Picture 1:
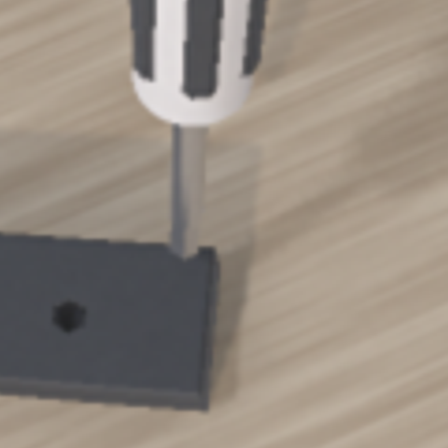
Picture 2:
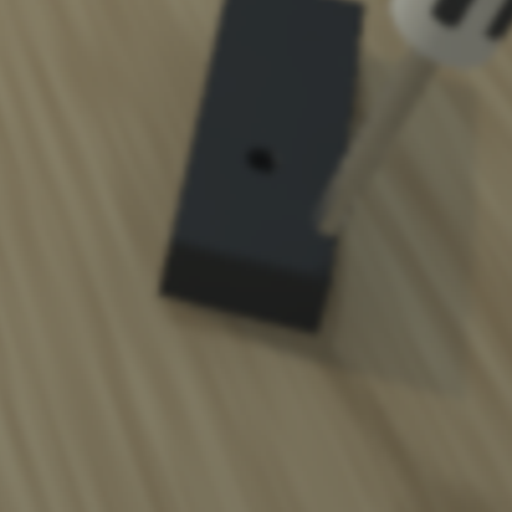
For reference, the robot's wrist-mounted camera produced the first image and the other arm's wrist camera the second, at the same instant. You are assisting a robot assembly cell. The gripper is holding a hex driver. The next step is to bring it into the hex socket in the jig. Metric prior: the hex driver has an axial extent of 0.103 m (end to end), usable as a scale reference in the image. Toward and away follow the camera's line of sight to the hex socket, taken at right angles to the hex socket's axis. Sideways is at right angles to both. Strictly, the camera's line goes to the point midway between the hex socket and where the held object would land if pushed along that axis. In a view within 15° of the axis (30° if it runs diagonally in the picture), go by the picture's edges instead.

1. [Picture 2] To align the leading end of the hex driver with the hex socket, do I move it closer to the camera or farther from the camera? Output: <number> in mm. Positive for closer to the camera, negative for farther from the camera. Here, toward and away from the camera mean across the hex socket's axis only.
-18.2

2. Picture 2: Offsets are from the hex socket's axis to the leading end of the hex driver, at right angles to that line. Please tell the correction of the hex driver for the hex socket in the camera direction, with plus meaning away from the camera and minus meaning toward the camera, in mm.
+18.2 mm

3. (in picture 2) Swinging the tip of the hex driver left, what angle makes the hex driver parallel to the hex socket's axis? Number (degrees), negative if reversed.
-11

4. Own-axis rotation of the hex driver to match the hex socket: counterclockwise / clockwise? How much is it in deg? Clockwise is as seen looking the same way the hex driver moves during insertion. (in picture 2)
Unclear from this view: somewhere between 26° clockwise and 3° counterclockwise. I'd look again from closer, or from another side.

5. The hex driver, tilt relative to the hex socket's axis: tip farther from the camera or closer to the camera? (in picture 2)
farther
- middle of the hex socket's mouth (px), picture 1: [69, 315]
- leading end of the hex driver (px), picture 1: [184, 245]
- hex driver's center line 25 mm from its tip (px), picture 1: [188, 163]
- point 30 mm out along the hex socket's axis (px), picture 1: [31, 257]
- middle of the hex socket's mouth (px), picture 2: [262, 159]
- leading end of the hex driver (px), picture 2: [326, 223]
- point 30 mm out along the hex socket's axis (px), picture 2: [296, 15]
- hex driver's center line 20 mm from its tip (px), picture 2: [374, 141]
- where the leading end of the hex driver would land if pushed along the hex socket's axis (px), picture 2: [316, 257]
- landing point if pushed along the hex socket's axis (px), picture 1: [189, 260]

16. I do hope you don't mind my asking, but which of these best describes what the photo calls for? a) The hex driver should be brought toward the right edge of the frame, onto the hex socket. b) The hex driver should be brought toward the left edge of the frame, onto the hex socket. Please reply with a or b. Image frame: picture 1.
b

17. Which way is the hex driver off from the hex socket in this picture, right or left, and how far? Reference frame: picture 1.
Right, 21.8 mm

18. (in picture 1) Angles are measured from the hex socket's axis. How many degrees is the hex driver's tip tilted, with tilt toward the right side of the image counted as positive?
-11°

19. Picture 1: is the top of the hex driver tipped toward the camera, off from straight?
no

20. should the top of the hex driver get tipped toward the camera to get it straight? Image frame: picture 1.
yes
